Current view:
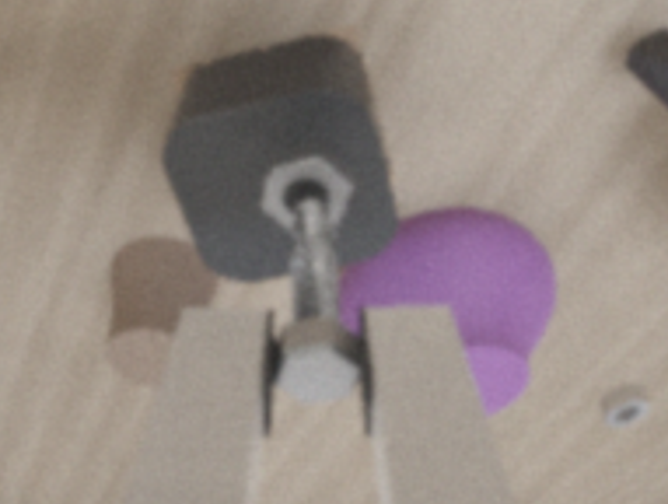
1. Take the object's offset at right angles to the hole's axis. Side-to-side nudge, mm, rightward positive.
-1 mm
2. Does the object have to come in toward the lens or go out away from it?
in
